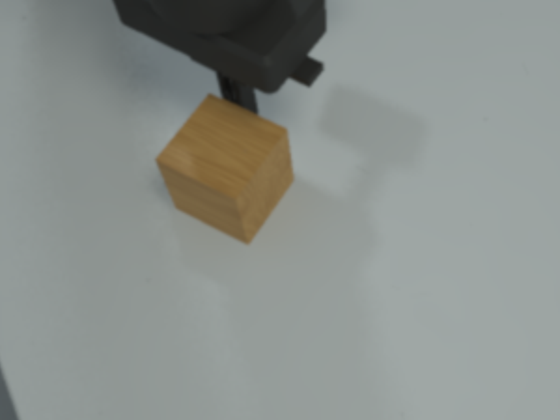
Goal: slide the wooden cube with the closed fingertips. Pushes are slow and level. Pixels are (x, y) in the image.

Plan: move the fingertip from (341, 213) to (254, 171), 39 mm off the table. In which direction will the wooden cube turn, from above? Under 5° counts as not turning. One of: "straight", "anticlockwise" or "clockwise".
straight

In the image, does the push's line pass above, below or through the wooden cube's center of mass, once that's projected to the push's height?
Through it

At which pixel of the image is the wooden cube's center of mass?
(229, 170)

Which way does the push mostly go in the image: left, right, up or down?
left
